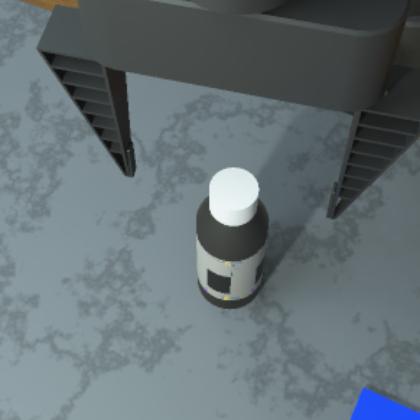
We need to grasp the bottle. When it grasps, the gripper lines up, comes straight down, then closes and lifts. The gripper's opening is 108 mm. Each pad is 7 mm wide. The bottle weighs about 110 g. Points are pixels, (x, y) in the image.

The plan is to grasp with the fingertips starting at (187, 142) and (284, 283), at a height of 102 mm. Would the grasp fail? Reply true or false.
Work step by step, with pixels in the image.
Way in: clear.
The fingers overlap it by 21 mm from their tips.
Width at the pads: 28 mm
Once gripped, the pads press on it head-on.
Weight: about 110 g
Center of mass: (231, 243), 1 mm horizontally from the middle of where it's gripped
The pads can hold that.
Answer: false
